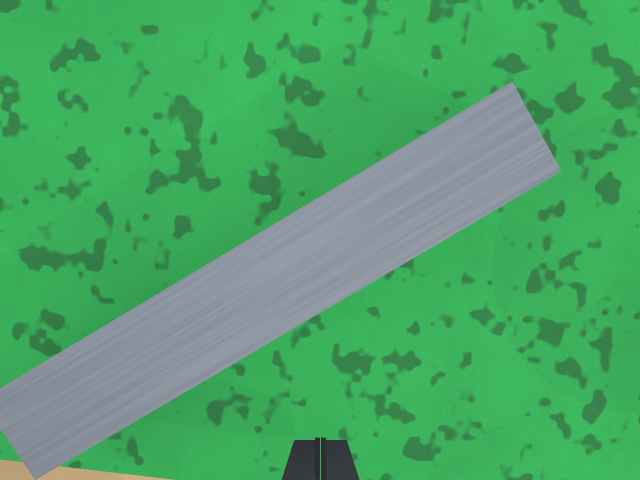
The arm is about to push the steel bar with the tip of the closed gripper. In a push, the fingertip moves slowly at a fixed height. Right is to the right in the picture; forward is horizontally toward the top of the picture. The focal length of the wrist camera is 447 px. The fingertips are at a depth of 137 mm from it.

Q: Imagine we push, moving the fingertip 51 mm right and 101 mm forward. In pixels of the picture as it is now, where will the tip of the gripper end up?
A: (496, 118)

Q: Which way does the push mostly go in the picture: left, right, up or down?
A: up

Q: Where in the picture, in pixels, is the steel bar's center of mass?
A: (271, 278)

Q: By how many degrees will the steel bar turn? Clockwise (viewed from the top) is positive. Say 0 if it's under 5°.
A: -14
